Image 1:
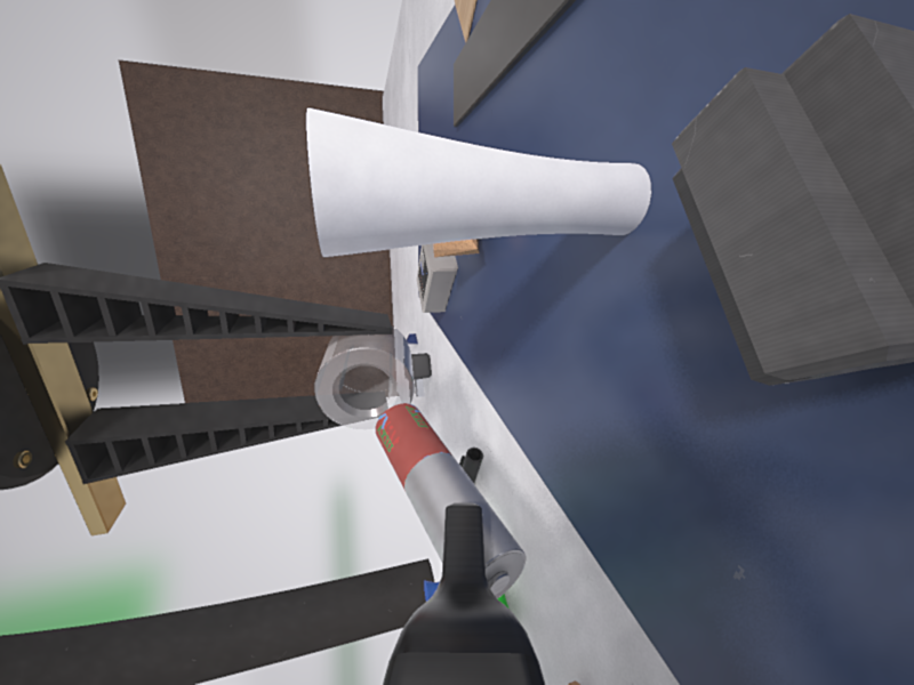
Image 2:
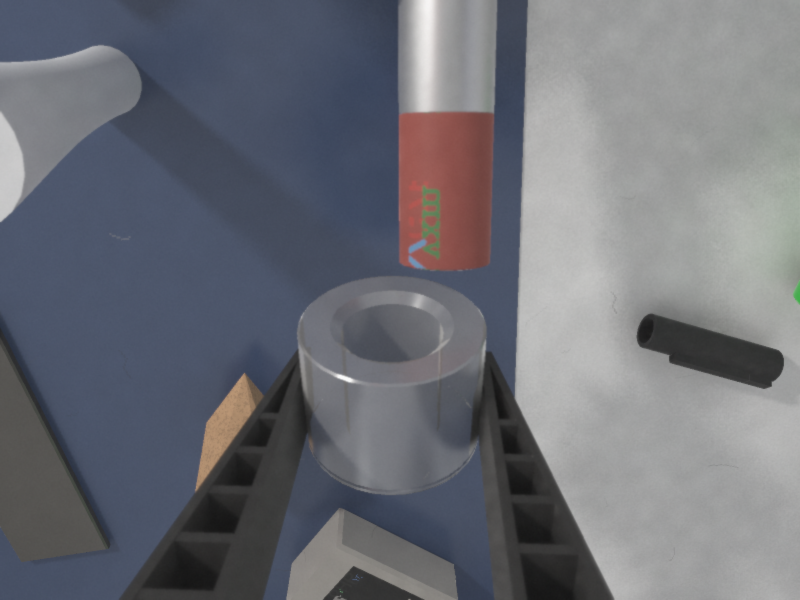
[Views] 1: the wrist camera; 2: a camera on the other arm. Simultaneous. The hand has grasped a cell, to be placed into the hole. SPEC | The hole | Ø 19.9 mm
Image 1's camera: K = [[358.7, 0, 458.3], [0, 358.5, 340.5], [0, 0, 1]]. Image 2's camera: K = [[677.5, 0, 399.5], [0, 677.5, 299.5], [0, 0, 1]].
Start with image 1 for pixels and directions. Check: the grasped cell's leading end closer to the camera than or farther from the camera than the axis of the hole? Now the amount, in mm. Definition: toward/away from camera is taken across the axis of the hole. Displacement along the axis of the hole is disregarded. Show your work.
Image 1: tip at [398, 423], hole at [365, 391]
Image 2: tip at [444, 263], hole at [392, 323]
Let g be the gap along the axis, d the offset away from image 1's camera, and s the offset to the right in image 1
s ≈ 12.7 mm
In image 1 it looks 10.9 mm out along the axis: 0.55 g + 0.84 d - 0.07 s = 10.9
In image 2 it looks 12.1 mm out along the axis: 0.82 g - 0.04 d + 0.58 s = 12.1
Solving: g = 6.3 mm, d = 9.9 mm
Answer: farther, 9.9 mm

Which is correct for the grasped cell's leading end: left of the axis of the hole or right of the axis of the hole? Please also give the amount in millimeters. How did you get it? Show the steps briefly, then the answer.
Tip at [398, 423], hole at [365, 391]
Gap along the axis ≈ 6.4 mm
Pushed straight in, it lands at [398, 413]
Its miss has a component of 33.7 px right
Scale that way ≈ 2.65 px/mm
Offset = 33.7 / 2.65 = 12.7 mm
Answer: right, 12.7 mm

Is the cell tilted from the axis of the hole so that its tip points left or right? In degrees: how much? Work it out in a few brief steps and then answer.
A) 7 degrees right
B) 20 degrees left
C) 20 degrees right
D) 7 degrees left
Tip at [398, 423]
50 mm back along its center line: [464, 529]
If it were straight, that would be at [400, 547]
The difference has a component of 64.8 px right
At about 3.8 px/mm, that's 64.8 / 3.8 = 17.1 mm
Its tail end leans asin(17.1 / 50) = 20° that way, so its tip points left
Answer: B
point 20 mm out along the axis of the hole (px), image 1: [361, 425]
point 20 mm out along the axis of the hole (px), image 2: [391, 231]
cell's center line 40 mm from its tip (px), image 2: [446, 54]
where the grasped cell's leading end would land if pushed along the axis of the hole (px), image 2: [443, 290]
